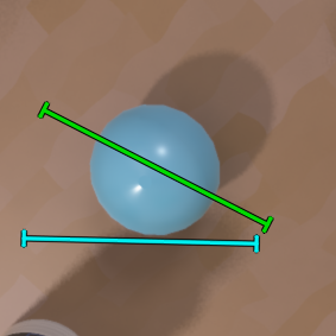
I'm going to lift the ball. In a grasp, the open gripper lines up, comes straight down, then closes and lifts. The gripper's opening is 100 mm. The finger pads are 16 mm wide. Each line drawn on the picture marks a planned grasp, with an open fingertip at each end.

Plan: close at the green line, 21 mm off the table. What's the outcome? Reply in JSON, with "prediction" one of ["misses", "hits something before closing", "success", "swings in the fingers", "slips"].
{"prediction": "success"}
